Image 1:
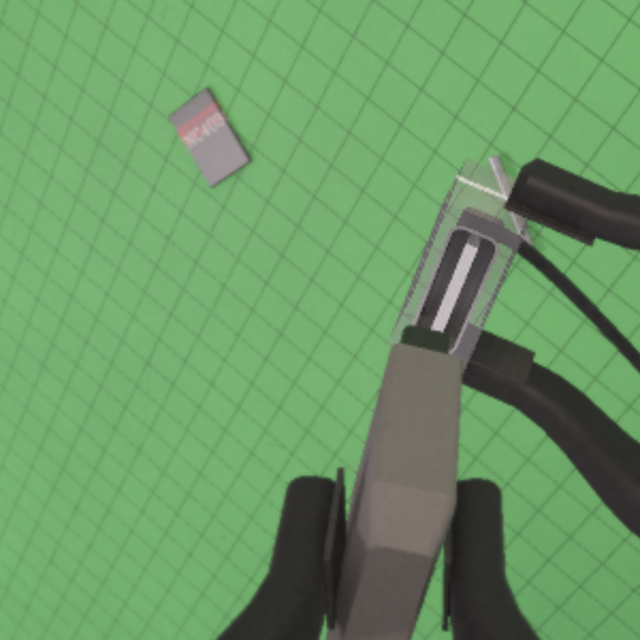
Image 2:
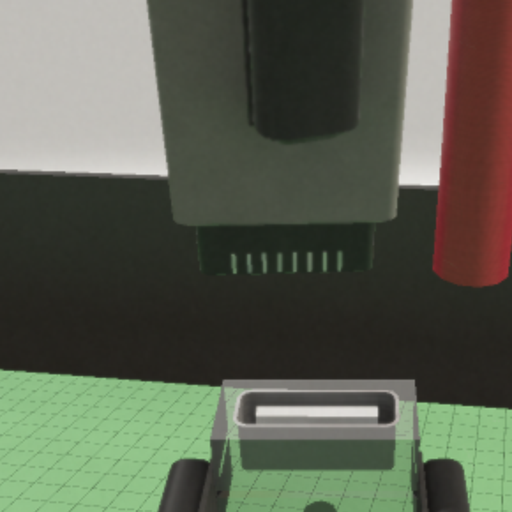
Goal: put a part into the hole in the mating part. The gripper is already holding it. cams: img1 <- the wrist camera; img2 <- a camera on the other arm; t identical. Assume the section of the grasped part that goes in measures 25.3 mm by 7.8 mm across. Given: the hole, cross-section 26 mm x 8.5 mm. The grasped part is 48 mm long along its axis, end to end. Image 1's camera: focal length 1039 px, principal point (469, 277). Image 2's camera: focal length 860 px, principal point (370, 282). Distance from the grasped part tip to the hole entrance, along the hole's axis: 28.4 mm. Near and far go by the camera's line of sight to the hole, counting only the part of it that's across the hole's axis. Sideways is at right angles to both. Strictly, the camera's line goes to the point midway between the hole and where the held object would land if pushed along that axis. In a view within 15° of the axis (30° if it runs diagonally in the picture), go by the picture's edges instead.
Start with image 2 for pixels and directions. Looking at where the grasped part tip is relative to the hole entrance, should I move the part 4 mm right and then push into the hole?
Not yet. Swing the part's tail end 9.5° farther from the camera, pivoting on its tip. Twist it 5.3° clockwise, as seen from its tail end. Then make that move, and slide it straight in.
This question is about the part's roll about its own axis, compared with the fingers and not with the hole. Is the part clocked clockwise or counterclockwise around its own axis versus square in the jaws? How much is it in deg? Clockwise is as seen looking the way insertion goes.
Clockwise, 13.2°
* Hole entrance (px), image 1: (452, 292)
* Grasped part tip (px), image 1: (410, 390)
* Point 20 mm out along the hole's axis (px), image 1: (429, 346)
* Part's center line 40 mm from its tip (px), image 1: (388, 565)
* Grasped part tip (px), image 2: (286, 258)
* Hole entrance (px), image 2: (317, 407)
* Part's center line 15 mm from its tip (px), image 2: (285, 172)
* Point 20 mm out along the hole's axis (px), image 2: (314, 305)
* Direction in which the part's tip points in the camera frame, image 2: [-0.05, 0.77, 0.64]
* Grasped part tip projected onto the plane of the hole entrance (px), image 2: (293, 407)
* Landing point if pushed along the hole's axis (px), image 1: (445, 308)
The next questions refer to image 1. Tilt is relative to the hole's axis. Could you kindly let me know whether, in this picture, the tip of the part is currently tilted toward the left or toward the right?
The tip is tilted toward the left.
